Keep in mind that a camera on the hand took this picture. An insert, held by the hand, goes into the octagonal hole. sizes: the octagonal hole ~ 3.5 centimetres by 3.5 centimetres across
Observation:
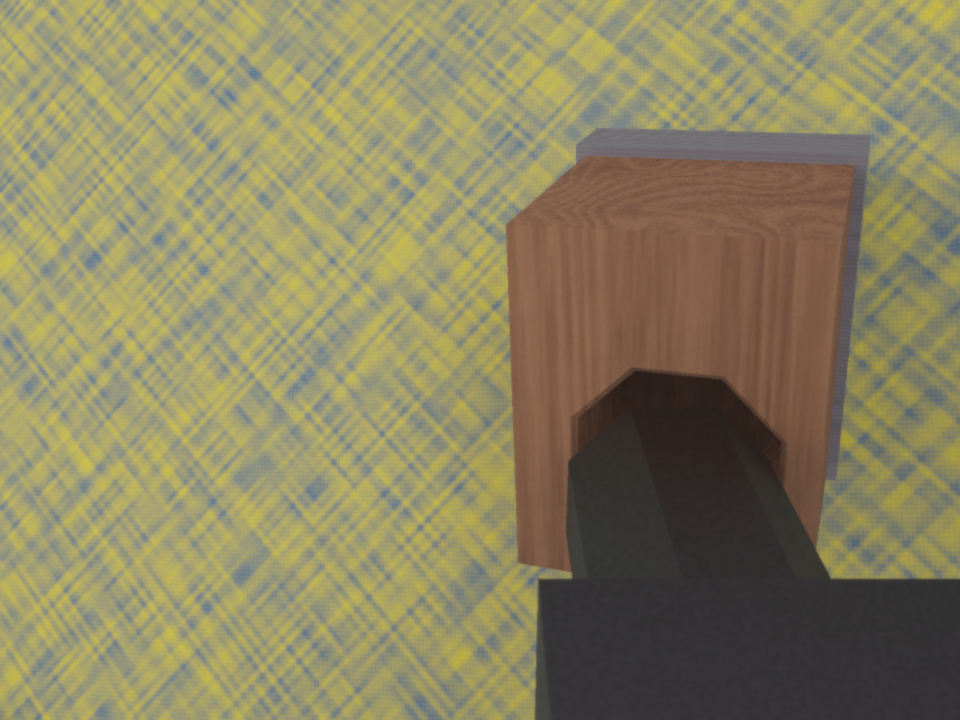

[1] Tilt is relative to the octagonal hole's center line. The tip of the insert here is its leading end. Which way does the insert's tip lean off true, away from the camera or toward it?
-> Away
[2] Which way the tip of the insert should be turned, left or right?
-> It should be turned to the right.
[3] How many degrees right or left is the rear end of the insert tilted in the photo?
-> 19° right.
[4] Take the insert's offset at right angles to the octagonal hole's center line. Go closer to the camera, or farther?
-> Closer.
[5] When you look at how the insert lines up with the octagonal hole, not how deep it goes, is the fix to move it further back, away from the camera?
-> No
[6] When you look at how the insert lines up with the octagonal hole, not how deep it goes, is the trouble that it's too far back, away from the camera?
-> Yes
